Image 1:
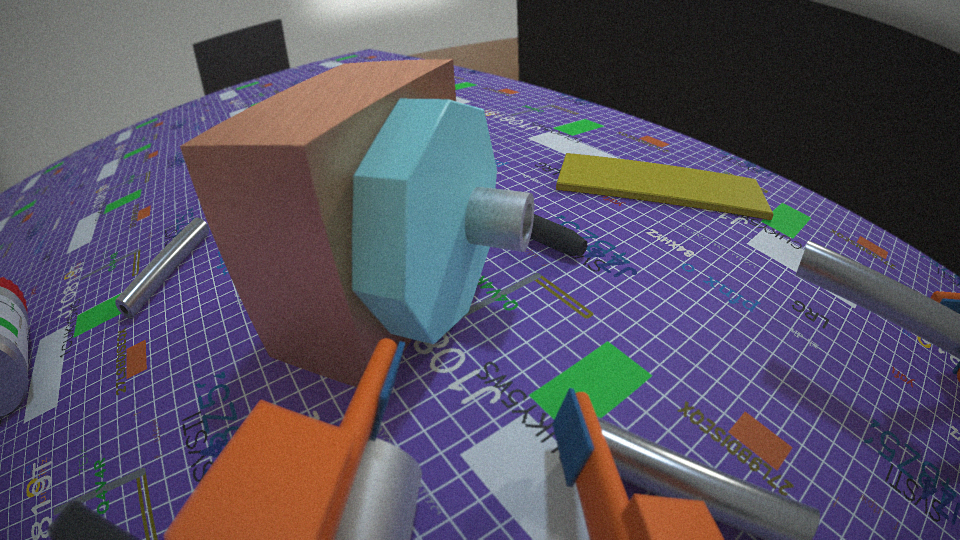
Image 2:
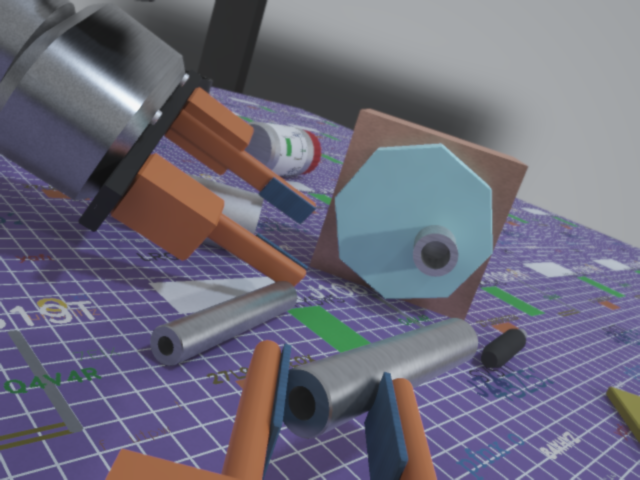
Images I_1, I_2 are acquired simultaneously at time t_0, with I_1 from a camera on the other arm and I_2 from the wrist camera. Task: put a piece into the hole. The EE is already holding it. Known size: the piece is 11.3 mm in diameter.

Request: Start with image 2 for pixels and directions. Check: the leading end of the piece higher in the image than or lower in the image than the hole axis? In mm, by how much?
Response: Higher, 0.3 mm
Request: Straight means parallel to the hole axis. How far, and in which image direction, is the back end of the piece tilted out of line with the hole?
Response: 25° to the left
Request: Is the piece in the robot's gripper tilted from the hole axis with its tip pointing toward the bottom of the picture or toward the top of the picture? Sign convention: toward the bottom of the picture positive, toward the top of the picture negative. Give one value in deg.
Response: 10
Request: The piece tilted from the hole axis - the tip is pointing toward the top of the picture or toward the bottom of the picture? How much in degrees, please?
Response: Down, 10 degrees
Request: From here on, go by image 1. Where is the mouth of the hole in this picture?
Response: (527, 222)
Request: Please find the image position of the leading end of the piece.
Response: (802, 257)
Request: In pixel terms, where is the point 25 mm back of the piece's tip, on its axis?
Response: (873, 291)
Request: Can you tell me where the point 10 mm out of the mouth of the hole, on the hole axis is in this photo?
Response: (560, 227)
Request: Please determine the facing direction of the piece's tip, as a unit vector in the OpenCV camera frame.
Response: [-0.68, -0.38, 0.62]
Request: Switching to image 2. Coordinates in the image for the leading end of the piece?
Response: (456, 340)
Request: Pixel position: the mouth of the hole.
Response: (435, 255)
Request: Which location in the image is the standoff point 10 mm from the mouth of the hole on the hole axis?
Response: (435, 262)
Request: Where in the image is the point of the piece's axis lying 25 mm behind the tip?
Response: (411, 358)
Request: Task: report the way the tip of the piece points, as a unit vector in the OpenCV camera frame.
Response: [0.57, 0.00, 0.82]
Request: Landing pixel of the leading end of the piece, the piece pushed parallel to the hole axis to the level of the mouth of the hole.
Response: (445, 254)
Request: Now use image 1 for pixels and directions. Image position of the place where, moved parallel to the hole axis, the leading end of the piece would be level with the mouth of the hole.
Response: (530, 212)
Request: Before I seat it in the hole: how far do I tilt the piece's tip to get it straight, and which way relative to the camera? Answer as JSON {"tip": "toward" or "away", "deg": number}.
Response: {"tip": "toward", "deg": 25}
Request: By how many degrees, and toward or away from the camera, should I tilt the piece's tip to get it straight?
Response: 25 degrees, toward the camera.
